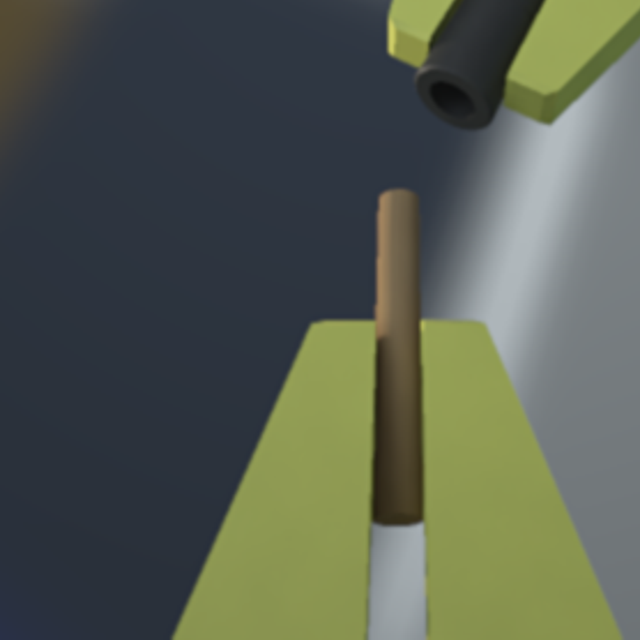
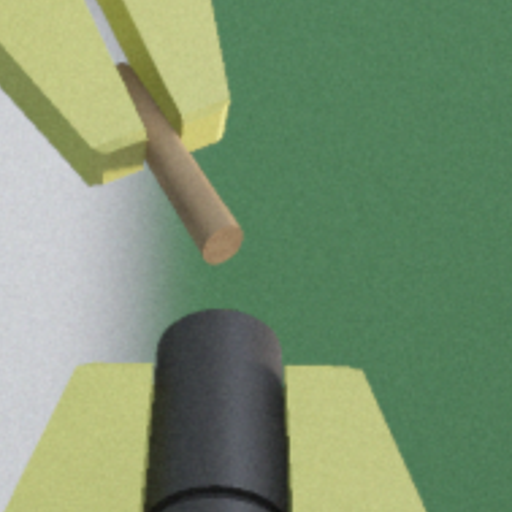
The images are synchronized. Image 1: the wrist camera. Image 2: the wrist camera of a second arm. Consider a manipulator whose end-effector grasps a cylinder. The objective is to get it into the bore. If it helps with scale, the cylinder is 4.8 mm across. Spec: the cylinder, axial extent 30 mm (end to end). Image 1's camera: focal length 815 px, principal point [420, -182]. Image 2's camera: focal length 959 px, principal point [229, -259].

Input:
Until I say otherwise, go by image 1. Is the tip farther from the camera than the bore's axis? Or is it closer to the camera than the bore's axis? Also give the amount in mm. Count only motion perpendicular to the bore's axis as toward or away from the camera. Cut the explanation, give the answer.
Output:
Farther, 2.8 mm

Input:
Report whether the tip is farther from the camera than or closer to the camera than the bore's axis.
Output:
Farther

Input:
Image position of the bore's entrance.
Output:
[452, 100]

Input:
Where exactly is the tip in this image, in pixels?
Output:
[399, 199]

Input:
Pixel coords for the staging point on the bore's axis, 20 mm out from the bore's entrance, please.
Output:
[374, 233]

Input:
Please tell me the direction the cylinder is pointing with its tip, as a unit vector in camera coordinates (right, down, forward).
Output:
[-0.02, -0.61, 0.79]

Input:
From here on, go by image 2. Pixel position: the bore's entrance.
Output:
[219, 349]

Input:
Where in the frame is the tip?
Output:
[223, 244]

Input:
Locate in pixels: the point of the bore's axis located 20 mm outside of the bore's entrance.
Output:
[222, 178]

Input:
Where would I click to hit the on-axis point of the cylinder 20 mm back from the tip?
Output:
[147, 126]

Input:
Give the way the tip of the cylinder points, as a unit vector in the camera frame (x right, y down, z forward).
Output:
[0.48, 0.30, -0.83]

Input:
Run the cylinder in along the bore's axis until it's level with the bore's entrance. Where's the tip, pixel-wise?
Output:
[221, 370]

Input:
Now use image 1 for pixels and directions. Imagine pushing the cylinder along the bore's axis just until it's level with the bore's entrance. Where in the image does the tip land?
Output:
[449, 112]

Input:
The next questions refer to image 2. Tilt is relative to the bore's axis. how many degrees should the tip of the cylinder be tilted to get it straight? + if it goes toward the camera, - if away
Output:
-2.3°

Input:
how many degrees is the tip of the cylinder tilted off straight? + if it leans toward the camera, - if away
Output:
+2.3°
